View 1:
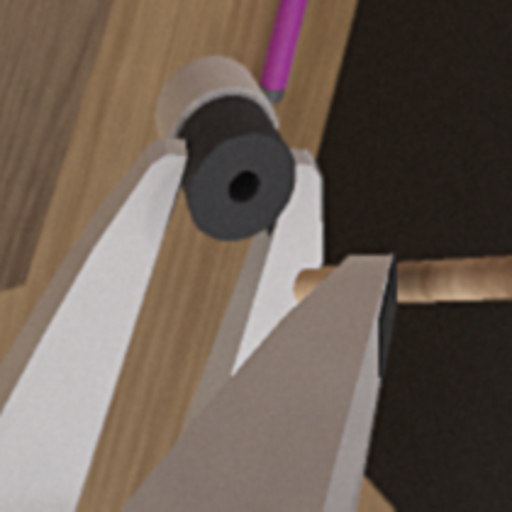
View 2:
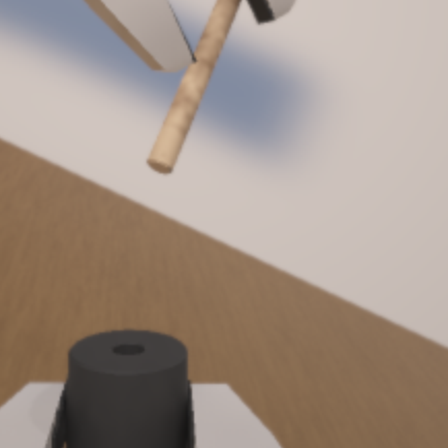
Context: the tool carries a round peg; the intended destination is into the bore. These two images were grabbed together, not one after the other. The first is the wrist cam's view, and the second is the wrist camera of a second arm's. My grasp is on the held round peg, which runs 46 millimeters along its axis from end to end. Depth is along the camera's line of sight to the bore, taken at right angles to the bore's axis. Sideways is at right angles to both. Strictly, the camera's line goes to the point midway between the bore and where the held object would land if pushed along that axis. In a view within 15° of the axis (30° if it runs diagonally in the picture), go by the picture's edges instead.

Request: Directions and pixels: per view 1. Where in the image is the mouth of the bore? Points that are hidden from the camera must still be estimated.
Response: (244, 186)

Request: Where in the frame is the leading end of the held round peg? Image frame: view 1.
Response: (303, 285)

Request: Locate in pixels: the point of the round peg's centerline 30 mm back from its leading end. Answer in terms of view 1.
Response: (451, 279)

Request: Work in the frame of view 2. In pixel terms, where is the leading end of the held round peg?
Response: (158, 167)

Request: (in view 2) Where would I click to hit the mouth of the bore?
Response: (128, 348)

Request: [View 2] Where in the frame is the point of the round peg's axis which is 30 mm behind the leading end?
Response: (216, 31)

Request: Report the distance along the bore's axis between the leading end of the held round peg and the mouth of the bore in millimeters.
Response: 29.2 mm

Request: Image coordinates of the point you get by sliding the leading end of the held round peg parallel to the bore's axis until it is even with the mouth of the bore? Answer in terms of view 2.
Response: (156, 355)

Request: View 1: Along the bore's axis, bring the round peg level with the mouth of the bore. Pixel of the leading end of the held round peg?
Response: (264, 204)

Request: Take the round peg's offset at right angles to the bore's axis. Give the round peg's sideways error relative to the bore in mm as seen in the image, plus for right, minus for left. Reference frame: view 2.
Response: +4.6 mm

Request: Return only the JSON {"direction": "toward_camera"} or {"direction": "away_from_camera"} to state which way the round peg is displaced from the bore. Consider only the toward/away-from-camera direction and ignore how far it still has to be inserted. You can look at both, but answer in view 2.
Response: {"direction": "toward_camera"}

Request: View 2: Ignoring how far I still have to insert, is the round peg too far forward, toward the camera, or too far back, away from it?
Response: It's too far forward.

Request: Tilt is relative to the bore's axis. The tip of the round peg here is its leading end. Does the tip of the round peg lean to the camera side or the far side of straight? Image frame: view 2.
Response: It leans to the camera side, by 27°.

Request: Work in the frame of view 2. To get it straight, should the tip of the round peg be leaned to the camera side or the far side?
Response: Lean it 27° to the far side.

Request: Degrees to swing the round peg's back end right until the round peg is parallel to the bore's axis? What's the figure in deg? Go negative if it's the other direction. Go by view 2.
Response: -22

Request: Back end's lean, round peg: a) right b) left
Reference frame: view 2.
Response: a

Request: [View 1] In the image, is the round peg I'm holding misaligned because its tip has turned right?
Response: No
